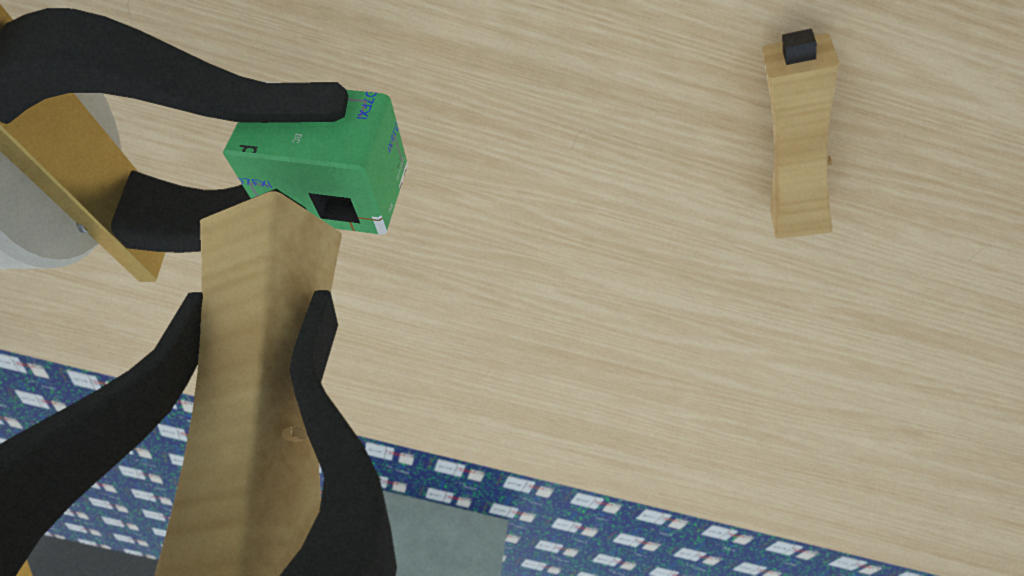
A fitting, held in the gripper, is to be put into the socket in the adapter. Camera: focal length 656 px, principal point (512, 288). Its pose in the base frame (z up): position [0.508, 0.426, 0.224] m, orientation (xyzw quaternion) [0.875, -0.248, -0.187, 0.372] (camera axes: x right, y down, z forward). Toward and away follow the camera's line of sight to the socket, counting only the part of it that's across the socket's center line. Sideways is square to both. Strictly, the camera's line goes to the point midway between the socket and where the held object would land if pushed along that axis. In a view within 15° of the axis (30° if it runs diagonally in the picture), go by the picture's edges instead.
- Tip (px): (275, 204)
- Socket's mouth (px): (334, 208)
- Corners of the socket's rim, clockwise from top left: (307, 192), (350, 198), (360, 223), (320, 218)
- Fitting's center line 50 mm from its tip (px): (255, 430)
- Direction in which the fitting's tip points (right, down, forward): [-0.08, -0.90, 0.43]
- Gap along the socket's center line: 8.0 mm
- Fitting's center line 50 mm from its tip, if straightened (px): (182, 423)
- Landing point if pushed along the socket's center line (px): (287, 175)
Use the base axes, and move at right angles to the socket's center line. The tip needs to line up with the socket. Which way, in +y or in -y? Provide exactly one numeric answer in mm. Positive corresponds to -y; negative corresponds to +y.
+13.4
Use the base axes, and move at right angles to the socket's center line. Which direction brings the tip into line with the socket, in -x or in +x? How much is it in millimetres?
+x, 0.4 mm
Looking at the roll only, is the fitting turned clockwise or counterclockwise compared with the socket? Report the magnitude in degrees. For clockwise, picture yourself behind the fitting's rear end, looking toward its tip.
Counterclockwise, 24°
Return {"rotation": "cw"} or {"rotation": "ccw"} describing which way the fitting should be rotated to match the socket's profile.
{"rotation": "cw"}
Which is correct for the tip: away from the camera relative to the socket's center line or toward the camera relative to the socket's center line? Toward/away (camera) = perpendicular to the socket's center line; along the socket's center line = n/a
Toward
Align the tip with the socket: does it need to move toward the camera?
No
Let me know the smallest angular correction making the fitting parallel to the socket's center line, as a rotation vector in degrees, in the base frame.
[-11, -9, -3]
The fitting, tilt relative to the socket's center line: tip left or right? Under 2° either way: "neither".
Left
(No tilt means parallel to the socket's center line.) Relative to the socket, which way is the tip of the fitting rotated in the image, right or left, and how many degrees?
Left, 14 degrees
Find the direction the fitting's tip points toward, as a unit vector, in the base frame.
[-0.02, 0.35, -0.94]
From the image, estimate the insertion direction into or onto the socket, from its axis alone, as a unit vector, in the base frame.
[0.15, 0.16, -0.98]
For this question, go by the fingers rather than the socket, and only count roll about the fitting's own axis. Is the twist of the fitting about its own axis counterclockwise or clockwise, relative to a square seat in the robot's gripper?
Counterclockwise
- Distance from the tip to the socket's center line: 13.6 mm
